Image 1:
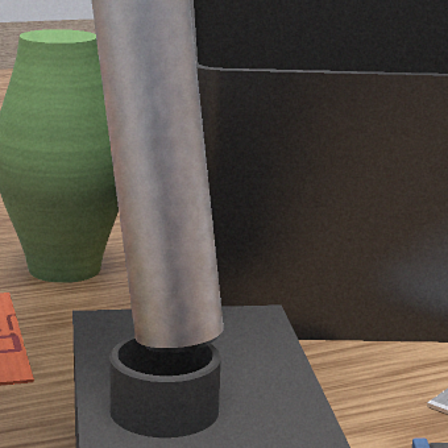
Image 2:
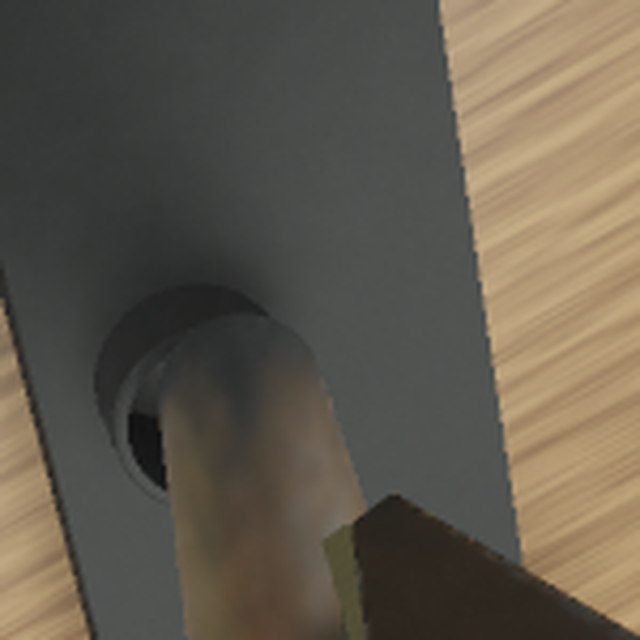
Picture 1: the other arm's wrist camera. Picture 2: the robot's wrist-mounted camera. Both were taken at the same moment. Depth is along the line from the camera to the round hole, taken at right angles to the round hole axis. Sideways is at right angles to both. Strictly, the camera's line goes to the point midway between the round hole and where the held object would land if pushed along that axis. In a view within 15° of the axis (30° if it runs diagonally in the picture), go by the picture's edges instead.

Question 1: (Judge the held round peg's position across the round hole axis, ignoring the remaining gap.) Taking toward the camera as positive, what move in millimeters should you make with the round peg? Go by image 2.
-2.2 mm
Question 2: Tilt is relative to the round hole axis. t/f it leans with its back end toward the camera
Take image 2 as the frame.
true
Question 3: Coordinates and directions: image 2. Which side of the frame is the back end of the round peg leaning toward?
Left
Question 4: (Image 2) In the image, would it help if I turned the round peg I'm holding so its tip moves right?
No
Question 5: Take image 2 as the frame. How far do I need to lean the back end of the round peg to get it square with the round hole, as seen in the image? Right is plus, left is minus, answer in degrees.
5°
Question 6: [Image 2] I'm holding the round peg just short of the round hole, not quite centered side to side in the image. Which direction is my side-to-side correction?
Leftward.
